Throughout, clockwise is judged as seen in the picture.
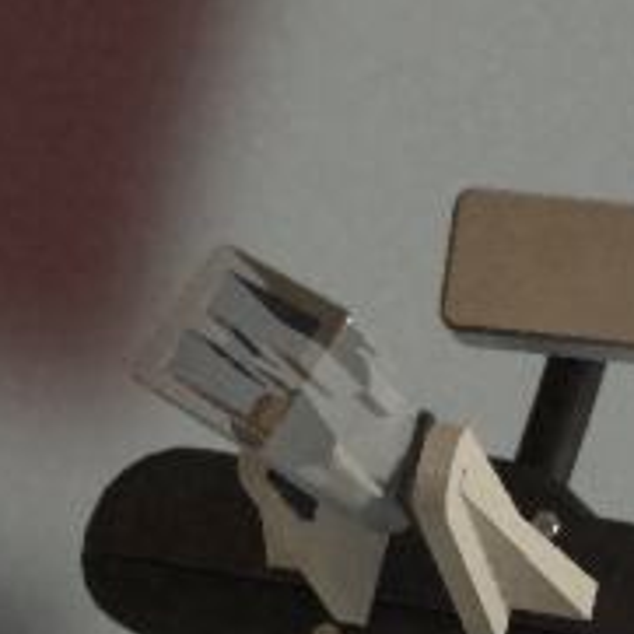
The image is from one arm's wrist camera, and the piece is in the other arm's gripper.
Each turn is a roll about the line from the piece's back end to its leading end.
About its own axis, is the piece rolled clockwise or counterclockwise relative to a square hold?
Clockwise
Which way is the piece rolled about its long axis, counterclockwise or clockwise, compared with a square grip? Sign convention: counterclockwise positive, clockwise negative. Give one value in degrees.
-19
